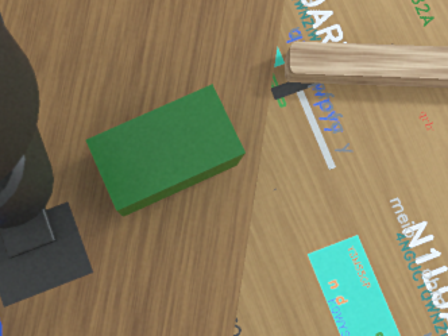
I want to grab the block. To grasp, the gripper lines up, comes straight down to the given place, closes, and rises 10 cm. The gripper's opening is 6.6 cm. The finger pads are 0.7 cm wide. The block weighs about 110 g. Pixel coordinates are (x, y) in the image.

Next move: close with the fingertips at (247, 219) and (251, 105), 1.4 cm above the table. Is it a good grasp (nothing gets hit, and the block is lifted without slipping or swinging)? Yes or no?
No
